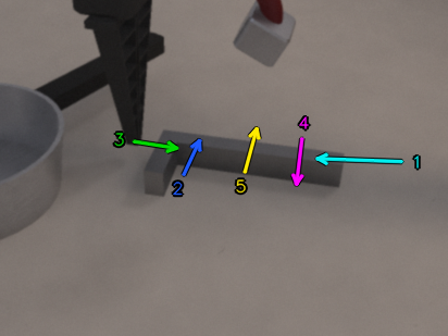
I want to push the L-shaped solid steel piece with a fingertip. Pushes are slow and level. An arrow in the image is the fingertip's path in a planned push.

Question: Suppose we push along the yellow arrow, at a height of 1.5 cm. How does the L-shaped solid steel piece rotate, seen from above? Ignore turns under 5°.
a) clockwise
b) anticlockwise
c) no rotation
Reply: b
